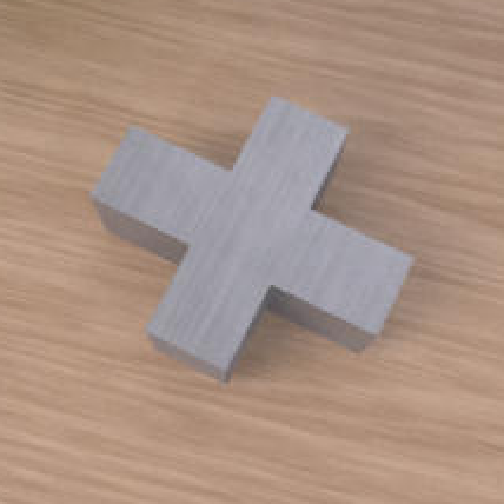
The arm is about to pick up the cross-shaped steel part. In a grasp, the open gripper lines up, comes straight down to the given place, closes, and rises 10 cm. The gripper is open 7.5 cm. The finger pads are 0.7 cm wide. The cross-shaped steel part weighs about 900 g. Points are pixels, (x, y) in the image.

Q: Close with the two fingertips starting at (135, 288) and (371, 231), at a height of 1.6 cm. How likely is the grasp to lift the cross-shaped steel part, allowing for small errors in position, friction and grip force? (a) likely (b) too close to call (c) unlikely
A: a
